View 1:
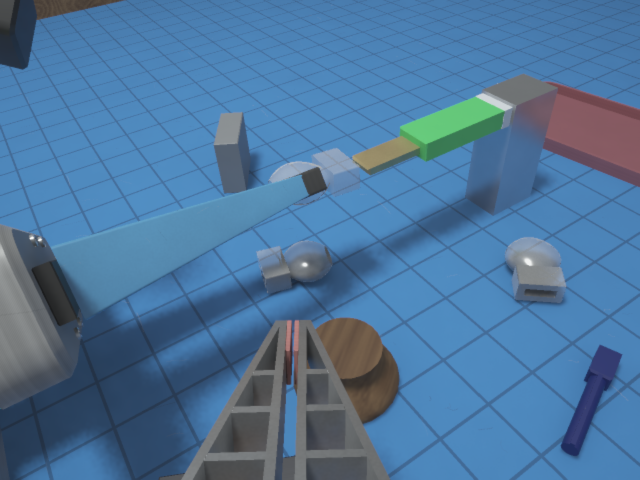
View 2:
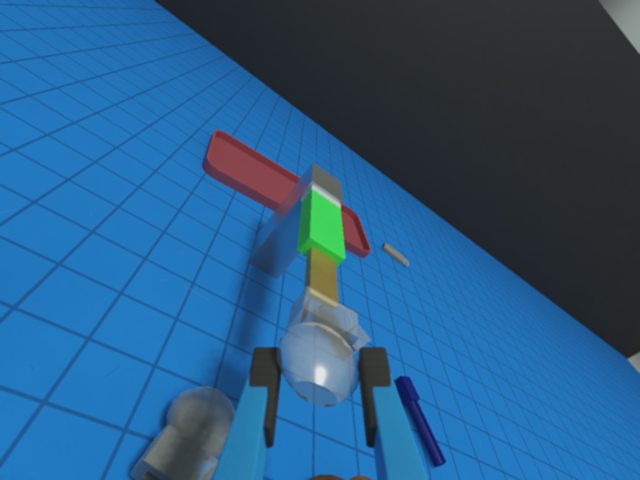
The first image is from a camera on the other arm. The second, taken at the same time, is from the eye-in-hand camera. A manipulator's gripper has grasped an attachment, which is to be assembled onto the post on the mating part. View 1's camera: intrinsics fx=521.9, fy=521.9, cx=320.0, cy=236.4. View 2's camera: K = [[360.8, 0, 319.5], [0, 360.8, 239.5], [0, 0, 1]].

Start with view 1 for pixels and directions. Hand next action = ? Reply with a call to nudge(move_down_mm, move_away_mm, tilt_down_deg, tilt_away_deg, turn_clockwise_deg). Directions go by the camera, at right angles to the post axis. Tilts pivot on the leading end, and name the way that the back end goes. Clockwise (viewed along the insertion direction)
nudge(1.5, 1.2, 5, -4, 6)
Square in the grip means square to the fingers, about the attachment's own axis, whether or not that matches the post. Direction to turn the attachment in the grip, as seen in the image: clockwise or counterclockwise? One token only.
counterclockwise
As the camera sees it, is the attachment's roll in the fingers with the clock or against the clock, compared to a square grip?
with the clock
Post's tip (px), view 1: [359, 166]
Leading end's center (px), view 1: [348, 167]
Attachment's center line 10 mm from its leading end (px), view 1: [331, 173]
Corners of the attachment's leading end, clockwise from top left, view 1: [336, 147], [359, 165], [360, 189], [337, 169]
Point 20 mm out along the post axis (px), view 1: [328, 179]
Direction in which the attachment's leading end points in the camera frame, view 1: [0.90, -0.31, 0.32]
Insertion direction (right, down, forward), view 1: [0.84, -0.39, 0.38]
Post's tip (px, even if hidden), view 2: [321, 301]
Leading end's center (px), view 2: [324, 310]
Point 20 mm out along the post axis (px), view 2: [321, 335]
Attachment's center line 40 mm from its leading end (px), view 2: [316, 389]
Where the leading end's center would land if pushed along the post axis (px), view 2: [324, 298]
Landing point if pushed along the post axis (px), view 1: [359, 163]
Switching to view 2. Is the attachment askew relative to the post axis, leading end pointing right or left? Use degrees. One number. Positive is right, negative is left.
4
